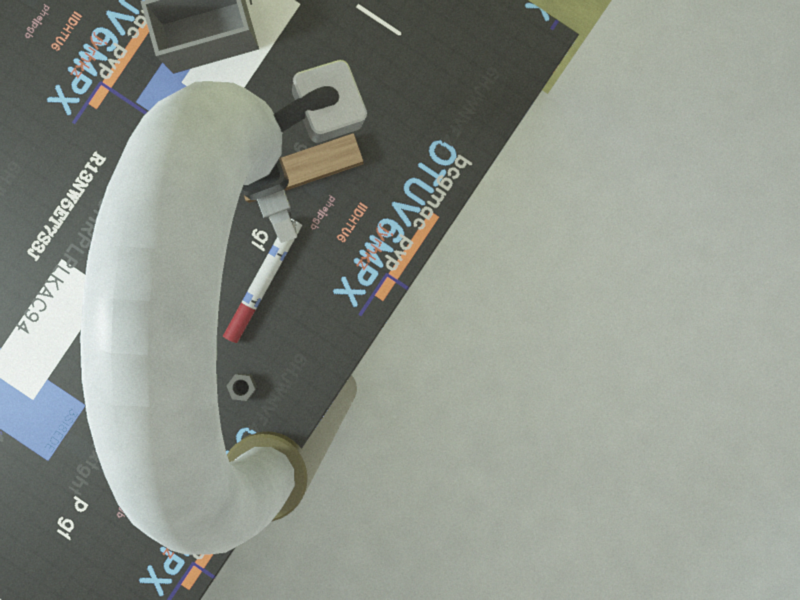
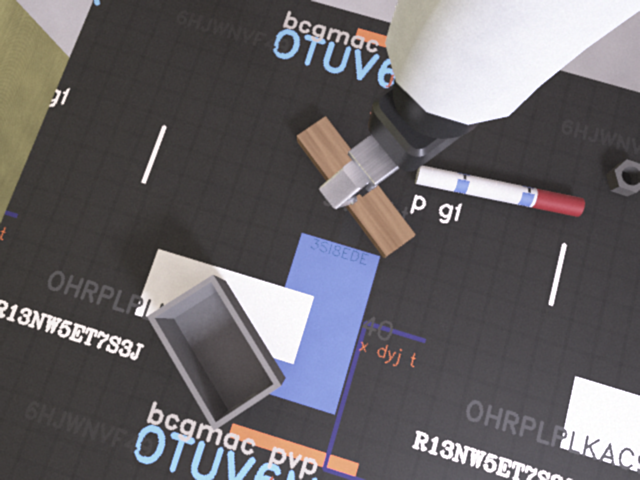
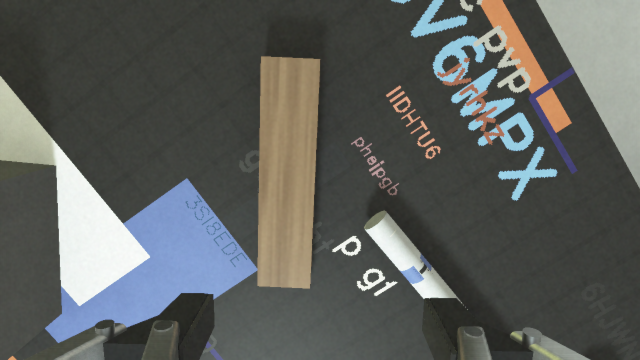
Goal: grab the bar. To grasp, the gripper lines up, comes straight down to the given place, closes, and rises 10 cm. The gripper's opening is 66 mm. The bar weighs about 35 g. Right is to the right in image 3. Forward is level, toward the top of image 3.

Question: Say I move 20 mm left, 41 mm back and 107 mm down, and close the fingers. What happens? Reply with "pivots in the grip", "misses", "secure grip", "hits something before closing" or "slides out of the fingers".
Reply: secure grip

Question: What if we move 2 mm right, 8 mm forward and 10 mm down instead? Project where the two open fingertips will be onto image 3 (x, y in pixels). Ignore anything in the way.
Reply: (225, 271) and (421, 275)

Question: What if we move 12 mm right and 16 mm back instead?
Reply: (253, 355) and (456, 359)

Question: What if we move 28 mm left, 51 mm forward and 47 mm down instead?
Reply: (168, 133) and (332, 136)

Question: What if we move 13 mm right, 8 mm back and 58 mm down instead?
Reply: (276, 260) and (420, 263)
